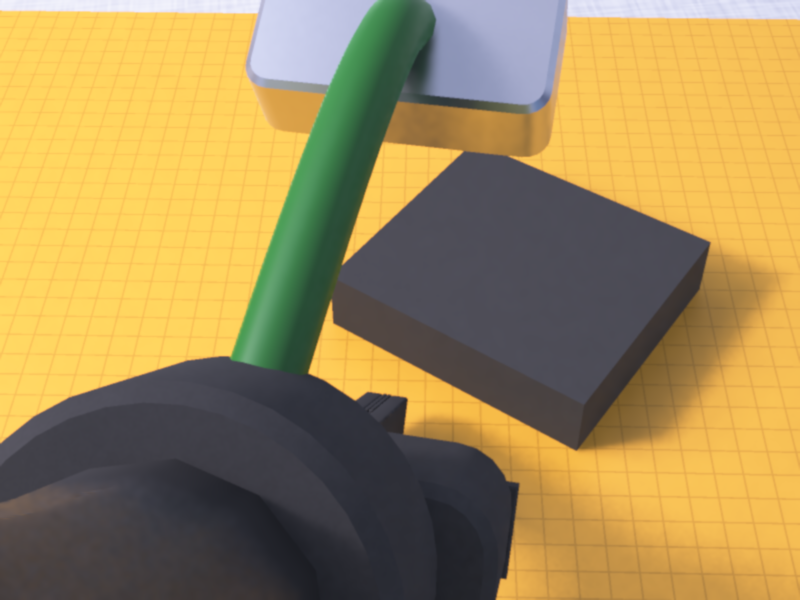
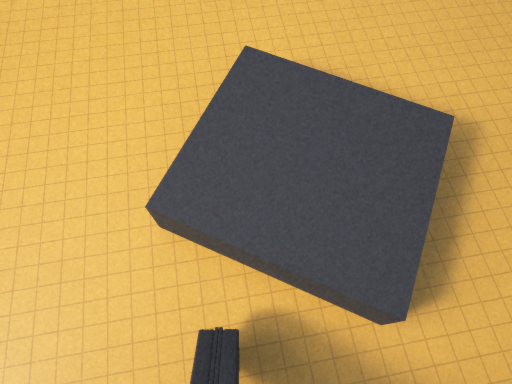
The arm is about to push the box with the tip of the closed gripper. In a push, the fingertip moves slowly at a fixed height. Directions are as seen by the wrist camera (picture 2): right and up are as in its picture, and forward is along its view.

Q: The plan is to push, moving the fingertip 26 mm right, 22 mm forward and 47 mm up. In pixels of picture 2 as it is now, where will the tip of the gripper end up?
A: (288, 208)

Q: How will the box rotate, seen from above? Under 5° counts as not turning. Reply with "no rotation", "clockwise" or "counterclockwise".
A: no rotation
